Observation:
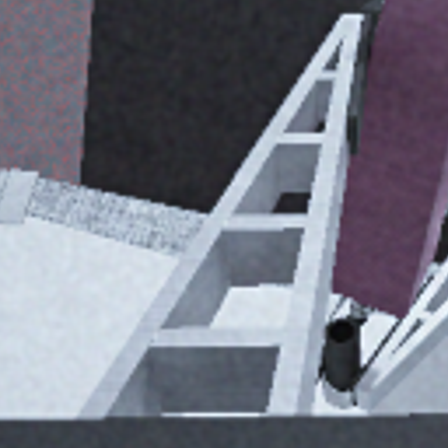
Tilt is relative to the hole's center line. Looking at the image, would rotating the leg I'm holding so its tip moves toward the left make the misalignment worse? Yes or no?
Yes
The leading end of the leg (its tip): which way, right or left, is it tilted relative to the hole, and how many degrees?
Left, 12°
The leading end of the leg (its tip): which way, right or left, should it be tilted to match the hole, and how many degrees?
Right, 12°
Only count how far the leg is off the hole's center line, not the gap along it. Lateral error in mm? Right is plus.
5 mm
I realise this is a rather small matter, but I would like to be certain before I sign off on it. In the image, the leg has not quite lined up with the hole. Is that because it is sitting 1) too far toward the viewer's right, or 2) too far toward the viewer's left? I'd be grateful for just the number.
1
